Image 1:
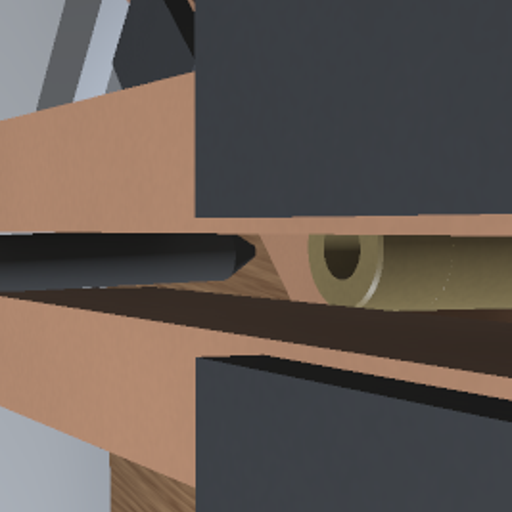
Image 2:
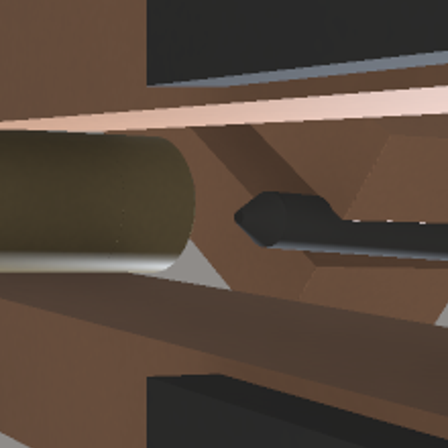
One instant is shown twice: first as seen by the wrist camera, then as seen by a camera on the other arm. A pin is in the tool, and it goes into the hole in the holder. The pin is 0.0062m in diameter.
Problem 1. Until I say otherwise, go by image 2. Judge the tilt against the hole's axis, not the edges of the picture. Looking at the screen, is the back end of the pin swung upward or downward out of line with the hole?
downward

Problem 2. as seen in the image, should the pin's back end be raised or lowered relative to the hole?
it should be raised.

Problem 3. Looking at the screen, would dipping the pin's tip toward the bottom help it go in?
Yes

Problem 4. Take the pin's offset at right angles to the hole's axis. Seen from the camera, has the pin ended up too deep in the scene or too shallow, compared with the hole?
Too shallow

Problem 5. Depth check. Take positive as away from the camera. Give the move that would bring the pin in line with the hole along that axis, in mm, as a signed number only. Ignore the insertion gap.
+1

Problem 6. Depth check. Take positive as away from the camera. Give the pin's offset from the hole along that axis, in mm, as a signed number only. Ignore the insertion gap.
-1

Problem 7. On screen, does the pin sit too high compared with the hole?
No

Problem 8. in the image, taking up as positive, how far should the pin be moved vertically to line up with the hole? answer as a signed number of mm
+1 mm
